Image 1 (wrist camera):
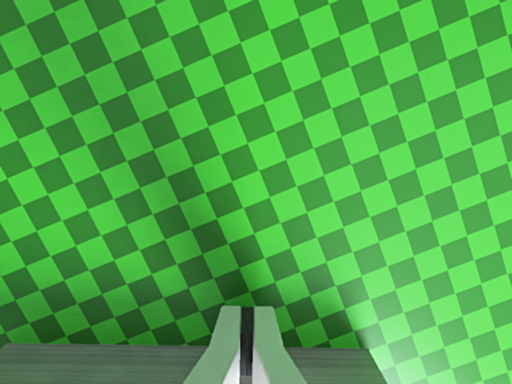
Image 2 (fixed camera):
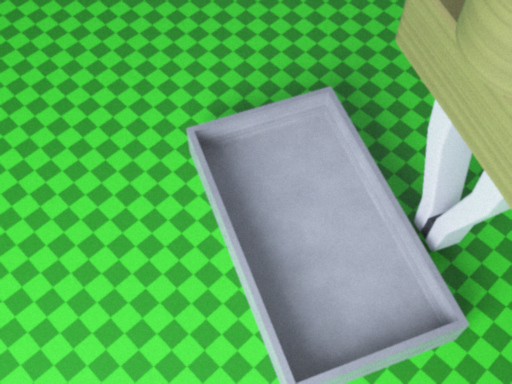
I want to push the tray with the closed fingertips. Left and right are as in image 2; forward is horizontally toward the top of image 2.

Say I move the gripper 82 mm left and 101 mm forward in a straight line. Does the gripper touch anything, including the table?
Yes
